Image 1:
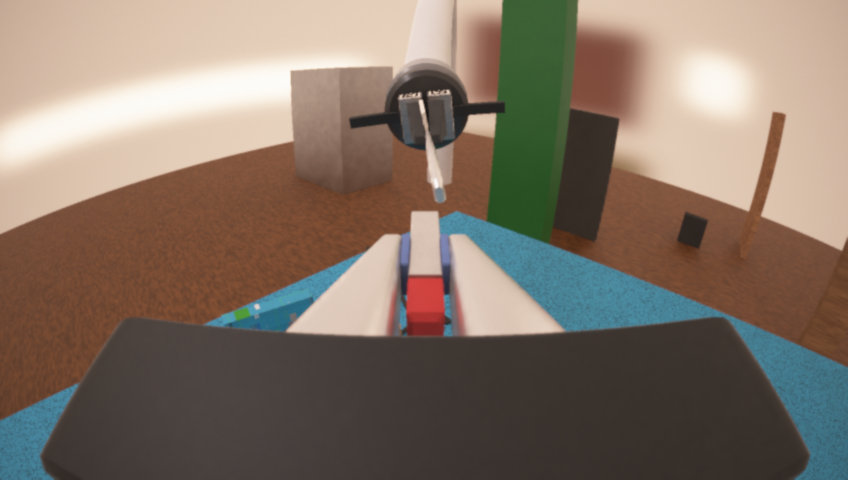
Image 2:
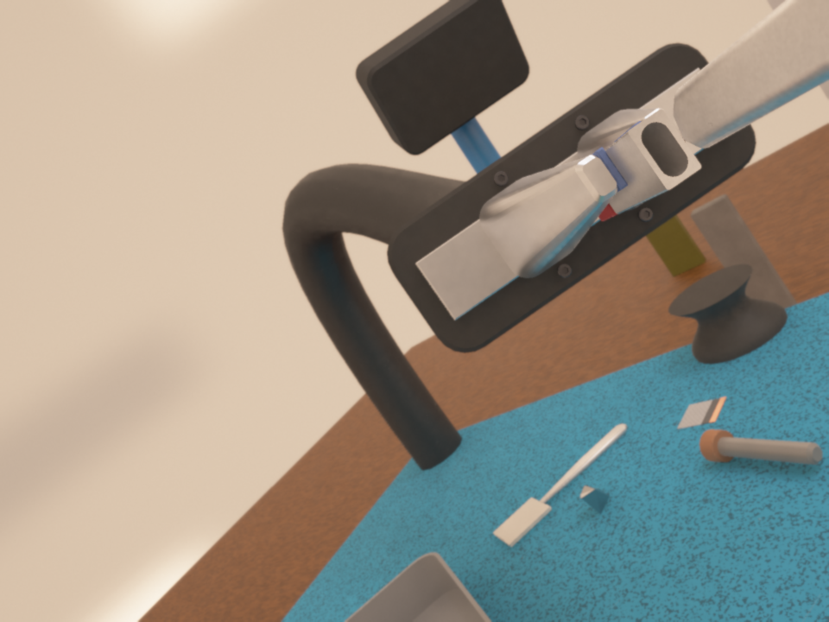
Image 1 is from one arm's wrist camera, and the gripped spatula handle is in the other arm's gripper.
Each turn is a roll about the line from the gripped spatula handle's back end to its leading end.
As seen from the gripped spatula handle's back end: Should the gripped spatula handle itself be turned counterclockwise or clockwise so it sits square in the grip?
Counterclockwise
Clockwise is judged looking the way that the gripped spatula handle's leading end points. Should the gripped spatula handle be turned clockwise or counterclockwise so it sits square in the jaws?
Counterclockwise
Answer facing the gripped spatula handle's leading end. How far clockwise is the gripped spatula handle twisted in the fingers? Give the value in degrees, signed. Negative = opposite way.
-5
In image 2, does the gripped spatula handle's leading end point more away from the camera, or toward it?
Away
